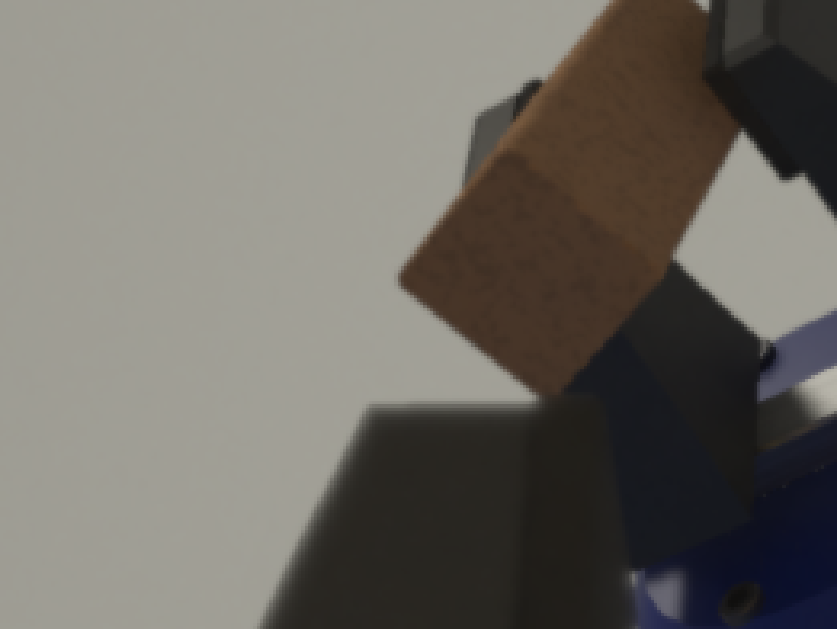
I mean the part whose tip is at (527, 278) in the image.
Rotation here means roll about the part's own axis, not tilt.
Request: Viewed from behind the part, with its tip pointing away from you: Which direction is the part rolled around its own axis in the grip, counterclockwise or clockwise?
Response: Clockwise

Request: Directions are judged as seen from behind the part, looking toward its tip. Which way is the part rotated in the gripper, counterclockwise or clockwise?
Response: Clockwise
